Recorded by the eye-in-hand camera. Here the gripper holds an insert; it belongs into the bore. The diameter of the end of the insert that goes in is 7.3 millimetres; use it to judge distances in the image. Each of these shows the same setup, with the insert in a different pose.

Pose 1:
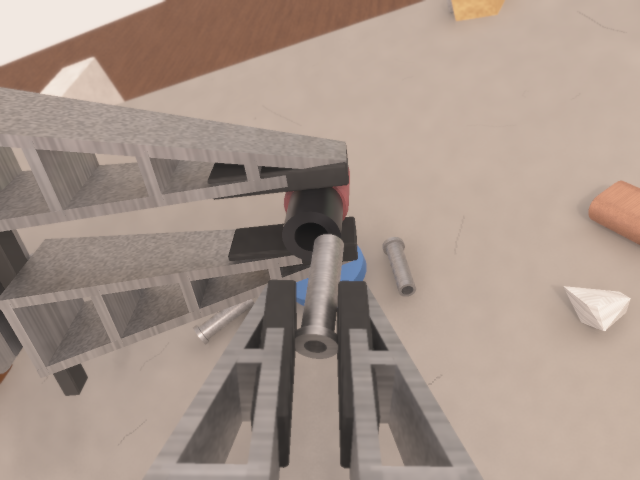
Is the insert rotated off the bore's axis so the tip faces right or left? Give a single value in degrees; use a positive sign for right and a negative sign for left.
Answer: 1
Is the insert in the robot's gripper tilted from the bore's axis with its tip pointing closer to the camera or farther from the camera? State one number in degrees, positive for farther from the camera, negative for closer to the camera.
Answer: -14
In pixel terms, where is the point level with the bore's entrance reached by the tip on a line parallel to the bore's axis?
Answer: [329, 237]
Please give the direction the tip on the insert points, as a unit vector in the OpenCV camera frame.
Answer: [0.11, -0.74, 0.67]

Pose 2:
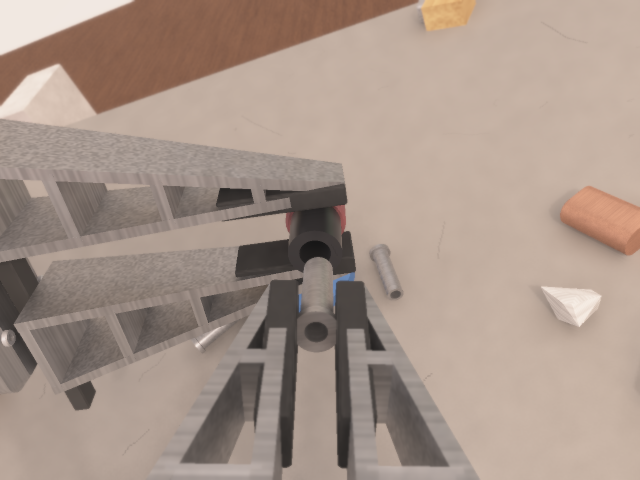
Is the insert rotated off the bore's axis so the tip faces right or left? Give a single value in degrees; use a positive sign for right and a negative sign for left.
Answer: 1
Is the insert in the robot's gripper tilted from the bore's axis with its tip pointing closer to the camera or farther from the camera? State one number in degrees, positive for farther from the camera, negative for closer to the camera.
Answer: 11
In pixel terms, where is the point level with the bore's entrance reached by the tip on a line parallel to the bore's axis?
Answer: [318, 246]
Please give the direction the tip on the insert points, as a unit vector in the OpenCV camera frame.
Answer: [0.01, -0.39, 0.92]

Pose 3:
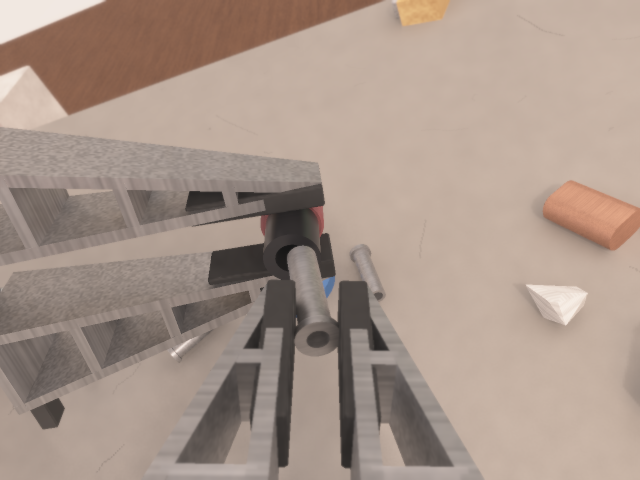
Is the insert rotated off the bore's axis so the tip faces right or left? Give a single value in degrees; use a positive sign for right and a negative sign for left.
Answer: -6
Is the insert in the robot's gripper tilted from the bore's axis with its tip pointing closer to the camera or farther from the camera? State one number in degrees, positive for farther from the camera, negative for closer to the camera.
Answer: 0
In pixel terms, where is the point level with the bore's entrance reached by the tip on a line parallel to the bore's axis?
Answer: [301, 250]
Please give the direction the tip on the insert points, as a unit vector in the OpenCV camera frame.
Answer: [-0.15, -0.56, 0.82]

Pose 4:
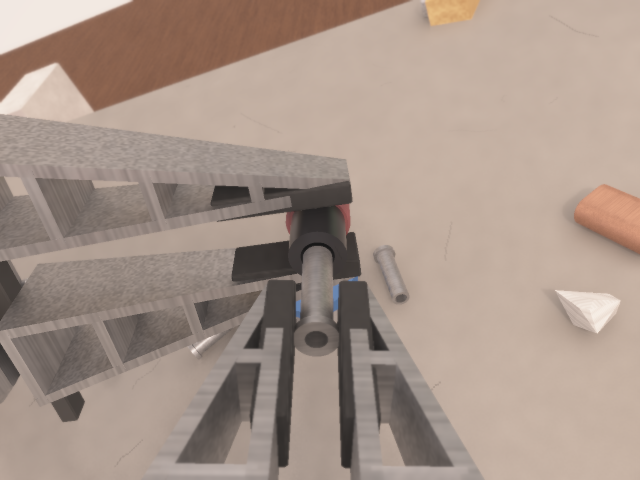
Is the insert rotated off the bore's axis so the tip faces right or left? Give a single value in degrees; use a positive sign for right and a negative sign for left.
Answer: 0
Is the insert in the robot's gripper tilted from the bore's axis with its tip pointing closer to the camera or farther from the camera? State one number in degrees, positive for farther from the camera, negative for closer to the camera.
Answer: 0
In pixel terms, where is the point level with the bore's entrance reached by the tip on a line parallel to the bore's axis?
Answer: [317, 256]
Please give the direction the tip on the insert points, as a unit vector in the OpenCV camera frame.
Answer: [0.00, -0.56, 0.83]

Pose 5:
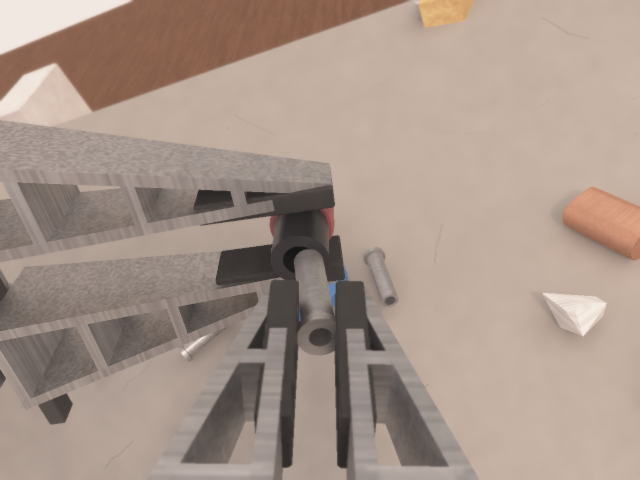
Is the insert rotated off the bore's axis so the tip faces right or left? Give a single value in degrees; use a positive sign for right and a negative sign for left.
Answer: -6
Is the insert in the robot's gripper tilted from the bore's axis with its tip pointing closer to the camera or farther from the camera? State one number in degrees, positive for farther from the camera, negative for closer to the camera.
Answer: 4
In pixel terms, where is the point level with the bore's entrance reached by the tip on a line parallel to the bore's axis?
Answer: [308, 260]
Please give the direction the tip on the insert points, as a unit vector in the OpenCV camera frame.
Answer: [-0.10, -0.51, 0.86]

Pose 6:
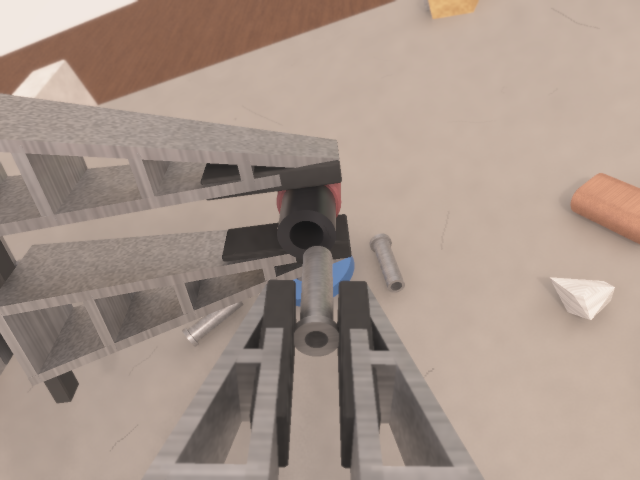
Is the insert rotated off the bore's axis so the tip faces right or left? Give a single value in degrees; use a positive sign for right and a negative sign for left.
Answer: -1
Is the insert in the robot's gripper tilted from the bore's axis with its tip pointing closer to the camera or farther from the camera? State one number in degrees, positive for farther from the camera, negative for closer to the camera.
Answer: 0
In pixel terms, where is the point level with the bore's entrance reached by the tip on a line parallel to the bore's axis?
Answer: [317, 249]
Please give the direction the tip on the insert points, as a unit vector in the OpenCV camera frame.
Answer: [0.00, -0.56, 0.83]

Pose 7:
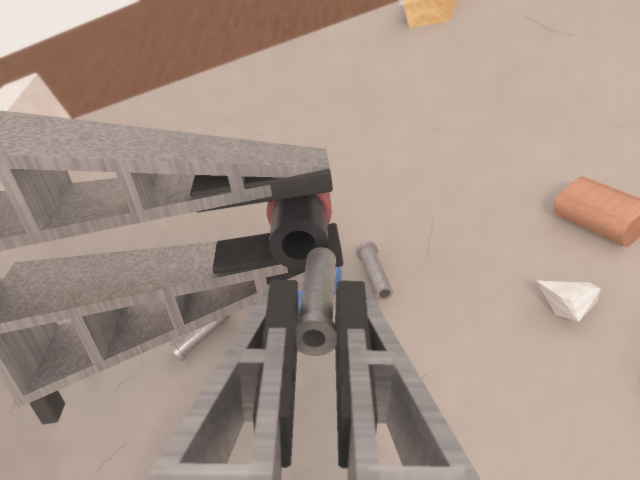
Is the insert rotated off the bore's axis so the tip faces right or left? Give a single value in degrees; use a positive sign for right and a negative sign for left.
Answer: 5
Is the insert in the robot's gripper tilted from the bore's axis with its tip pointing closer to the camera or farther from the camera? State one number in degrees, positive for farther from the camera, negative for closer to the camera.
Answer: 1
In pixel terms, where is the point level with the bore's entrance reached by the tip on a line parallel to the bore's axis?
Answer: [321, 255]
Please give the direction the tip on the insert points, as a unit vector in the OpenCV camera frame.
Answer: [0.05, -0.54, 0.84]
